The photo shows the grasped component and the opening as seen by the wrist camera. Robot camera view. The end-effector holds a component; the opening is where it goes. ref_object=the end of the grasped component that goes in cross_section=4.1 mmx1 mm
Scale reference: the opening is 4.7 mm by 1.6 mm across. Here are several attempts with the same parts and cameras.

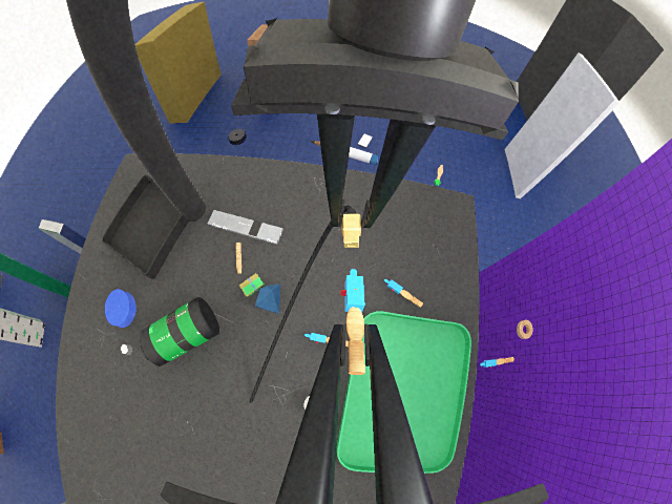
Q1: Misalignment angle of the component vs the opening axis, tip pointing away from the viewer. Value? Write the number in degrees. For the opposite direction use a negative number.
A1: +14
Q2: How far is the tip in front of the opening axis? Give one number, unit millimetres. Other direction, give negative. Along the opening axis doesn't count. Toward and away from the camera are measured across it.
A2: -1
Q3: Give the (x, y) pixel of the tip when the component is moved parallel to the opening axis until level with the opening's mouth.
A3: (353, 246)
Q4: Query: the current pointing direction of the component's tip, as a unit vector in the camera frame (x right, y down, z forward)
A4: [-0.02, -0.71, 0.70]

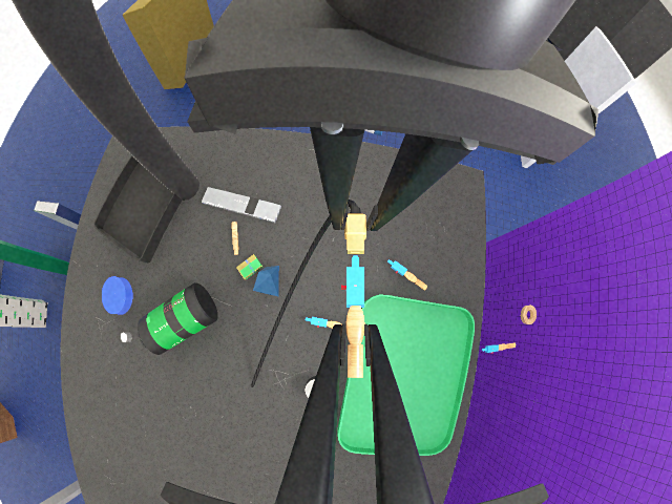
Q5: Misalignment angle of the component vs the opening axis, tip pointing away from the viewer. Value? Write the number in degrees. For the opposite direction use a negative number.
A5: 0
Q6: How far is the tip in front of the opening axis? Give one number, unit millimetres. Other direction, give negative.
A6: 0
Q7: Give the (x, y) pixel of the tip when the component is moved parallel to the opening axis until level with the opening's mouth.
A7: (355, 252)
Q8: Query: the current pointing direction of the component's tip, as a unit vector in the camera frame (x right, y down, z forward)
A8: [0.00, -0.93, 0.37]

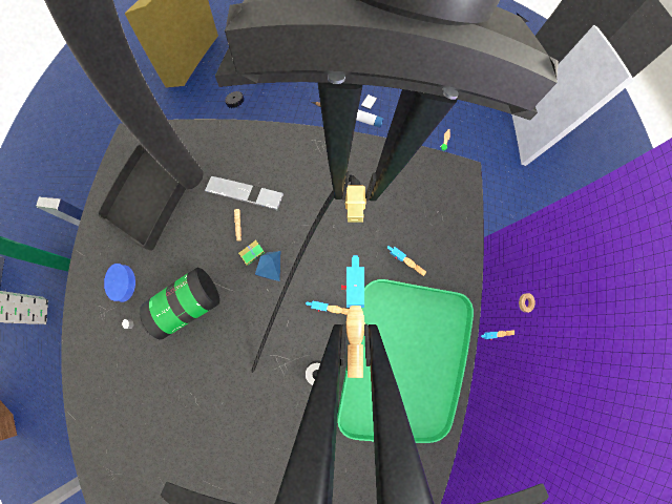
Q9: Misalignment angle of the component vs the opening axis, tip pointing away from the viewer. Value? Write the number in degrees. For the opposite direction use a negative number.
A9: 0
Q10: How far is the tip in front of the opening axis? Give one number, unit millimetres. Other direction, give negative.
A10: 0
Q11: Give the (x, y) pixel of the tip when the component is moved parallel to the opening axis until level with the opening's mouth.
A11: (355, 219)
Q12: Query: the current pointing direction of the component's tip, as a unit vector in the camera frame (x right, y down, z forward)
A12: [0.00, -0.93, 0.37]

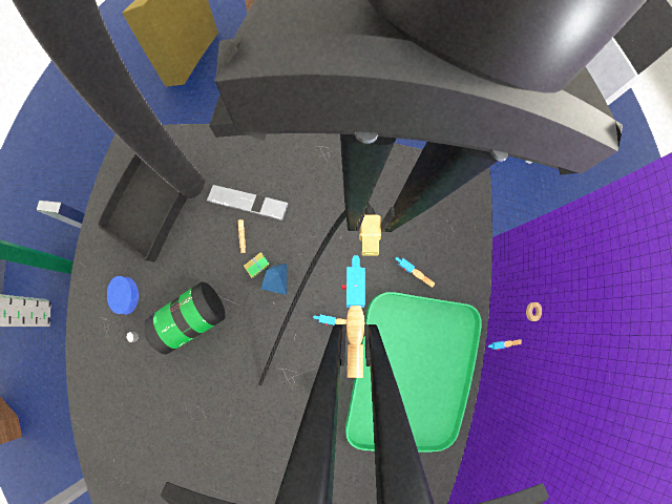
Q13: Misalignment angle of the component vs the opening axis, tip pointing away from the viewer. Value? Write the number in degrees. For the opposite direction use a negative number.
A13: +1
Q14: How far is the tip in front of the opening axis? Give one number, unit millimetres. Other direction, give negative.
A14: 0
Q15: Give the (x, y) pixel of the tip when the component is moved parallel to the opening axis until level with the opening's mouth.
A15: (355, 253)
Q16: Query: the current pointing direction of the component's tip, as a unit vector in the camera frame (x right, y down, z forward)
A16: [0.01, -0.93, 0.37]

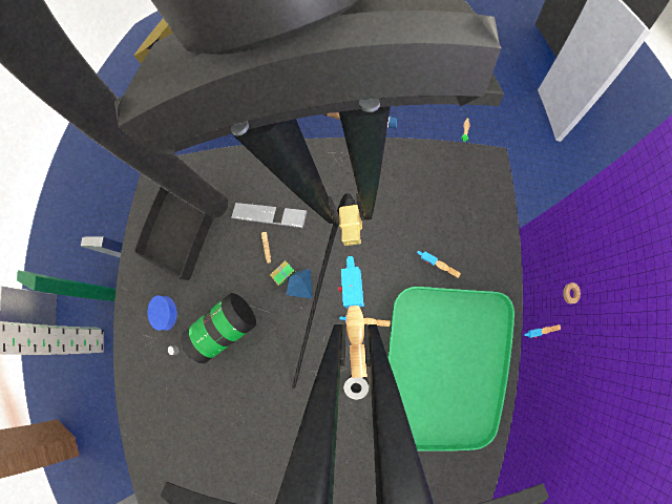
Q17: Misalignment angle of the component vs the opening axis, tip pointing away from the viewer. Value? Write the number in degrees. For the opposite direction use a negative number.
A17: +1
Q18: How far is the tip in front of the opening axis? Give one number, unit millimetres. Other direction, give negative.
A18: -1
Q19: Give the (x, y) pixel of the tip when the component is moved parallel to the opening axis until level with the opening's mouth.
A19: (349, 243)
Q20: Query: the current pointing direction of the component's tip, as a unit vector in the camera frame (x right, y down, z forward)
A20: [-0.07, -0.92, 0.39]

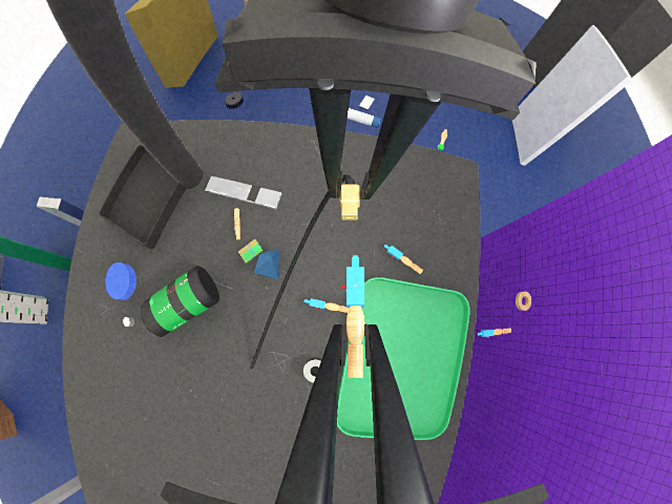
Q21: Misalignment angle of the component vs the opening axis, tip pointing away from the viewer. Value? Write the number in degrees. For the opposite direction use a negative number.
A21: 0
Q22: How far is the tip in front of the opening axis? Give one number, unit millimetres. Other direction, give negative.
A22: +5
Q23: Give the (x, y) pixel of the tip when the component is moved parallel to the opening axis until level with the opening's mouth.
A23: (355, 213)
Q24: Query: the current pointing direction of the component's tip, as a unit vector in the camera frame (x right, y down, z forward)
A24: [0.00, -0.93, 0.37]

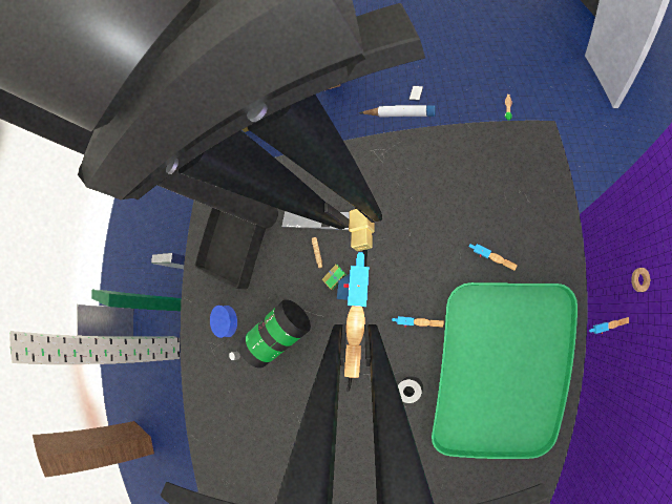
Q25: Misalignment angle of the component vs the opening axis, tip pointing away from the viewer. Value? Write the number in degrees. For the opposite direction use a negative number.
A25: -10
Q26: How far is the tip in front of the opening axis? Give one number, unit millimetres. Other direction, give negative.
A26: -1
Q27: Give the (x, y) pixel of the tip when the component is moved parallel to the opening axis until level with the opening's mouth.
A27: (360, 248)
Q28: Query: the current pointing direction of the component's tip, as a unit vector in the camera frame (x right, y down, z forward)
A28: [0.08, -0.98, 0.20]

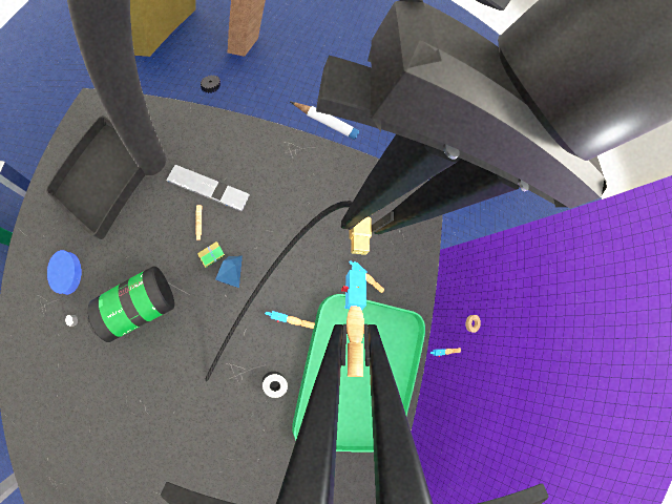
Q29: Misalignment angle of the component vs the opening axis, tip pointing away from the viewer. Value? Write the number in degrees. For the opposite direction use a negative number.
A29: +12
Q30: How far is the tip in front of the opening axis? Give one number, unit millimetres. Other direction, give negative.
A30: -1
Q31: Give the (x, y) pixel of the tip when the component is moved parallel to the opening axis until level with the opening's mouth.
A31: (355, 252)
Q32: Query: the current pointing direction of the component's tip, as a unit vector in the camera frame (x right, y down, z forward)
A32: [0.01, -0.83, 0.56]
